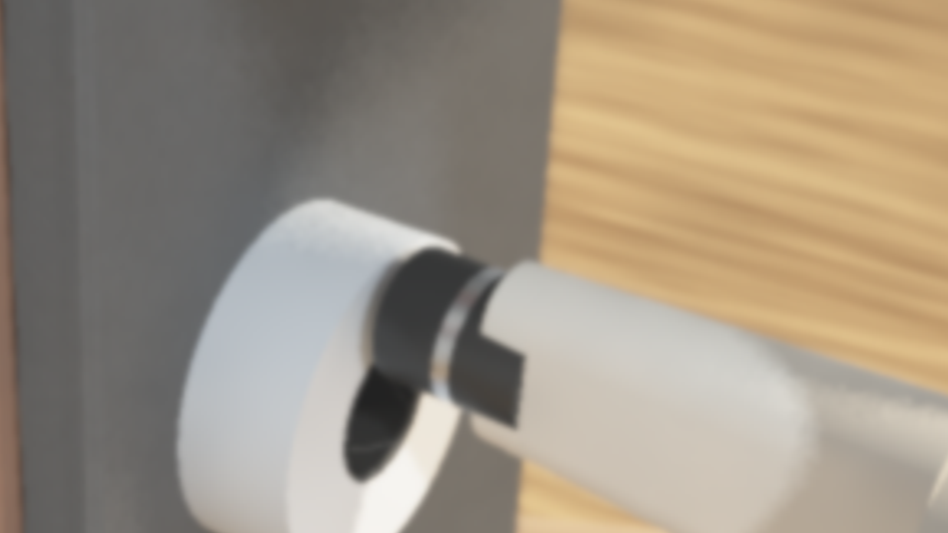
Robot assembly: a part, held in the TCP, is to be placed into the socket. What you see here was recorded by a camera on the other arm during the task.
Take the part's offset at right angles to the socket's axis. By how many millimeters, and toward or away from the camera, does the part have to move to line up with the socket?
4.5 mm away from the camera.

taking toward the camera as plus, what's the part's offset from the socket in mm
+4.5 mm

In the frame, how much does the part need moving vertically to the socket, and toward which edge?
5.9 mm, toward the bottom edge

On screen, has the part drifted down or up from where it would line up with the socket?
Up

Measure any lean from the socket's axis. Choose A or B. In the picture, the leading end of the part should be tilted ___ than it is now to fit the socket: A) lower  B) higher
A

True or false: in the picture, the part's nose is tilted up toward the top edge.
True

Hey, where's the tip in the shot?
(409, 309)

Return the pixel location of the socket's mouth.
(384, 409)

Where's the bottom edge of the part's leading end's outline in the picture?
(383, 371)

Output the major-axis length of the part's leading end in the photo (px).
136

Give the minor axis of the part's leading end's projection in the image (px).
58

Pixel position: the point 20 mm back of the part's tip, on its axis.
(717, 438)

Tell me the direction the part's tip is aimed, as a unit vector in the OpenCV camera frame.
[-0.81, -0.40, 0.43]

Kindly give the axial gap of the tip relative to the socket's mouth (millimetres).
1.3

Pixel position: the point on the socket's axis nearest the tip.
(404, 417)

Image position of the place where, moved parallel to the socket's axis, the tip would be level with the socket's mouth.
(389, 302)

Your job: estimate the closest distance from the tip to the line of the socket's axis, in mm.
7.4
